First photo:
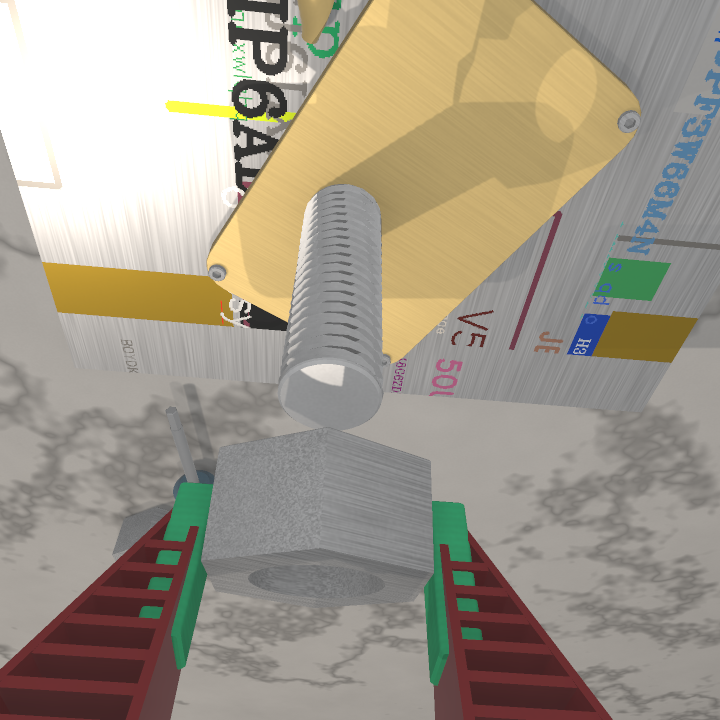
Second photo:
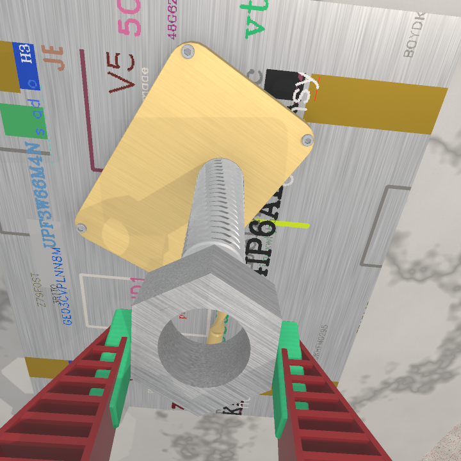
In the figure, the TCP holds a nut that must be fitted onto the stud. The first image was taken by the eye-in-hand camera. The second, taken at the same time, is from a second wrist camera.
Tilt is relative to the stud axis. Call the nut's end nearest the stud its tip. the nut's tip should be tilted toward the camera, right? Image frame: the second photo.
yes
